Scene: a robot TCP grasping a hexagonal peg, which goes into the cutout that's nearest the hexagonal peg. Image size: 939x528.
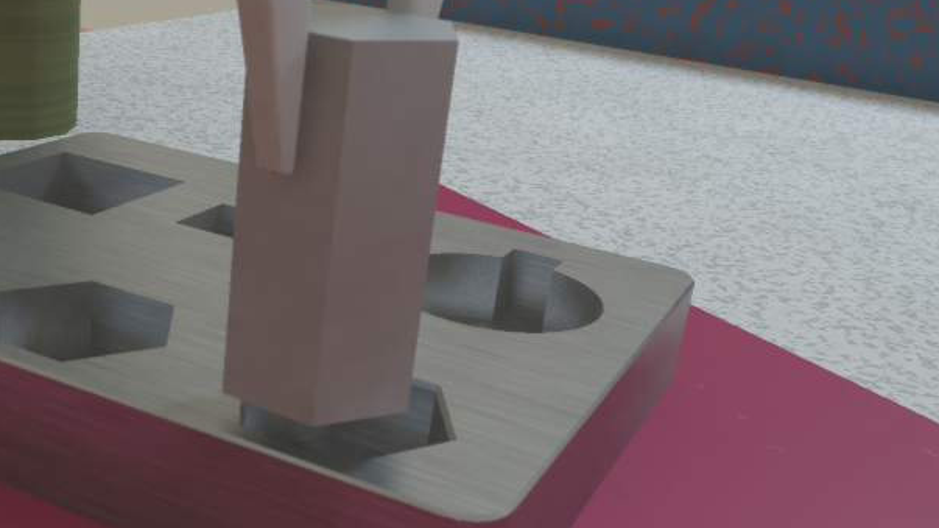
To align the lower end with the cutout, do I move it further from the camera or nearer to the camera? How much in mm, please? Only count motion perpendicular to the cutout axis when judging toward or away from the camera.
8 mm further
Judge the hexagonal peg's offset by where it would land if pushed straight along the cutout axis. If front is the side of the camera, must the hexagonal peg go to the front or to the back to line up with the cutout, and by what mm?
To the back, 8 mm.
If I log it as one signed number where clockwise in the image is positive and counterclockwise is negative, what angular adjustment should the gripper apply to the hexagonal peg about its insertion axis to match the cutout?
-4.1°
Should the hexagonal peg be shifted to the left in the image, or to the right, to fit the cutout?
It should be shifted to the right.
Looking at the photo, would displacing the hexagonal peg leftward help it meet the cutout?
No
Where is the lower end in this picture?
(316, 379)
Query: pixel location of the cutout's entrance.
(345, 404)
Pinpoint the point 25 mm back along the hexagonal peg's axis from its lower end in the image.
(330, 247)
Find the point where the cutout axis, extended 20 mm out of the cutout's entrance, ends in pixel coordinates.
(356, 304)
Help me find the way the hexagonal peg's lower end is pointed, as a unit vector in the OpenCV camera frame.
[-0.09, 0.92, 0.39]
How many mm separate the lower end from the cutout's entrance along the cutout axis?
8 mm
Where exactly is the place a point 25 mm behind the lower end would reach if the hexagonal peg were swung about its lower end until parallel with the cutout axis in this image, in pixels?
(331, 247)
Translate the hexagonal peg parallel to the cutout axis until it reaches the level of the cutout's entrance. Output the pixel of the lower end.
(312, 419)
